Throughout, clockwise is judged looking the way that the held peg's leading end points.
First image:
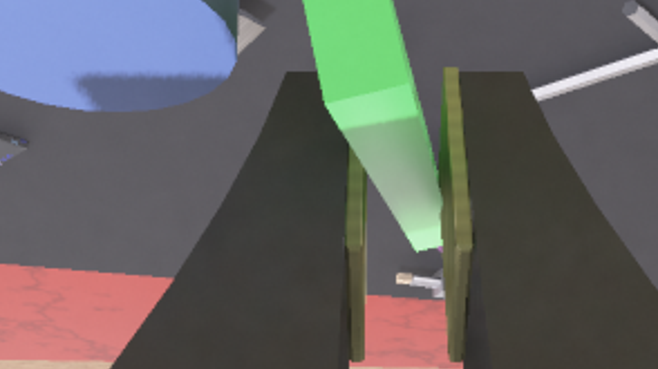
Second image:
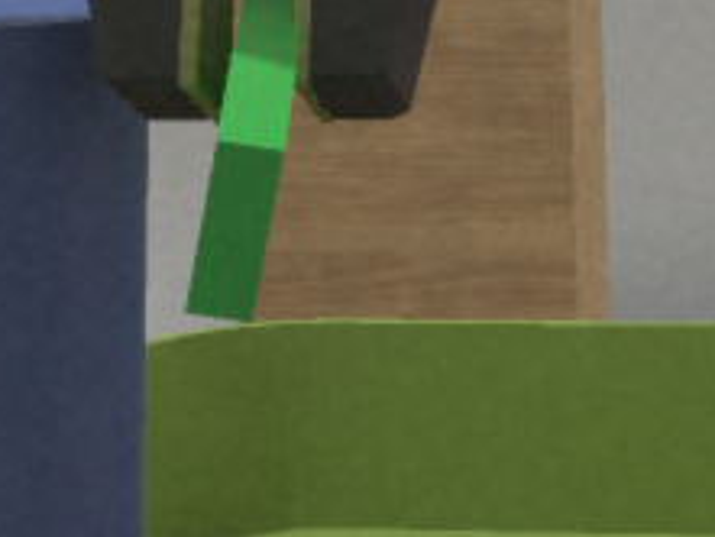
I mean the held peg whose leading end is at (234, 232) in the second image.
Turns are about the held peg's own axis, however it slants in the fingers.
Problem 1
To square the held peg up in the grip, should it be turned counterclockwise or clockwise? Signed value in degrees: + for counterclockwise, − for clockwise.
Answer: -12.6
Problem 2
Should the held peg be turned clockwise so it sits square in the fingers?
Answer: Yes
